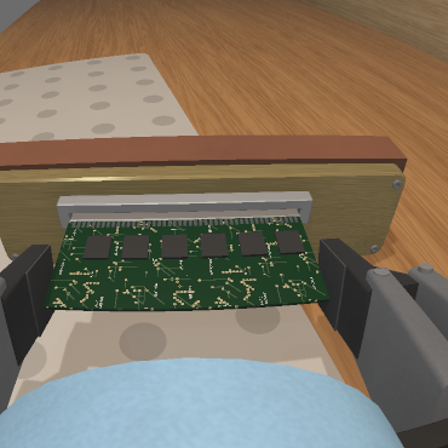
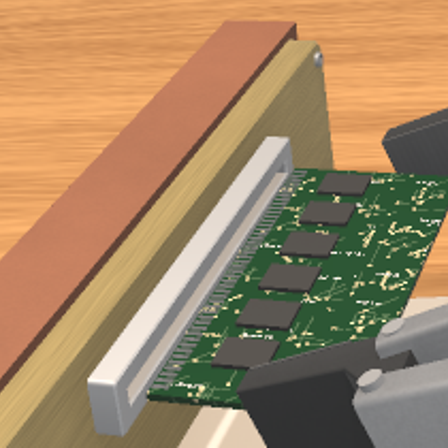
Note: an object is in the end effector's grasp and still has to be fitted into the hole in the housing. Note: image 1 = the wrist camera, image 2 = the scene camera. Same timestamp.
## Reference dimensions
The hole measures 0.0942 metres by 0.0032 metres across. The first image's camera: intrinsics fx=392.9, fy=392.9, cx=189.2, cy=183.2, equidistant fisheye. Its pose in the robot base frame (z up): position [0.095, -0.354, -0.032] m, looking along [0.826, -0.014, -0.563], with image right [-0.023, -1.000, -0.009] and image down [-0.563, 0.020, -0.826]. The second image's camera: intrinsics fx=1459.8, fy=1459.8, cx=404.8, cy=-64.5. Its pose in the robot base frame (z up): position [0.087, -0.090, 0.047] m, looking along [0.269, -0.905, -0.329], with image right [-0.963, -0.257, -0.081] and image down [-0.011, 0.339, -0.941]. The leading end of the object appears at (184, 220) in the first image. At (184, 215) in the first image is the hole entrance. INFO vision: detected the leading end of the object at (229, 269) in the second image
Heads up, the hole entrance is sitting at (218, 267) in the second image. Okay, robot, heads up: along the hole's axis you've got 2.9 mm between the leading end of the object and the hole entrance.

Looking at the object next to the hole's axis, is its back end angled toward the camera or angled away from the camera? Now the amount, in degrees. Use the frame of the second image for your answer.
0 degrees

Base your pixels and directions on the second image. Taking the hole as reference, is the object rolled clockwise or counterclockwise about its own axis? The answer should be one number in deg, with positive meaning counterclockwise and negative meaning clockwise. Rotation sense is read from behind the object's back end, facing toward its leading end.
0
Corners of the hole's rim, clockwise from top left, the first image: (71, 214), (298, 209), (297, 215), (72, 220)
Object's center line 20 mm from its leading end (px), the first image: (185, 257)
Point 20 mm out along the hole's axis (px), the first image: (185, 250)
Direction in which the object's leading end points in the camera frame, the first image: [-0.03, -0.56, 0.83]
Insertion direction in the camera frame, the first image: [-0.02, -0.56, 0.83]
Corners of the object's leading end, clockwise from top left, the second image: (291, 172), (292, 177), (151, 393), (150, 386)
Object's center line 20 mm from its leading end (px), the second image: (313, 275)
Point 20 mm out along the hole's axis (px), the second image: (301, 273)
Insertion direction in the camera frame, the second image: [-0.96, -0.01, 0.27]
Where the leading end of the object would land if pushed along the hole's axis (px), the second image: (217, 268)
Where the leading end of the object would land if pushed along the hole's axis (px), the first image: (184, 216)
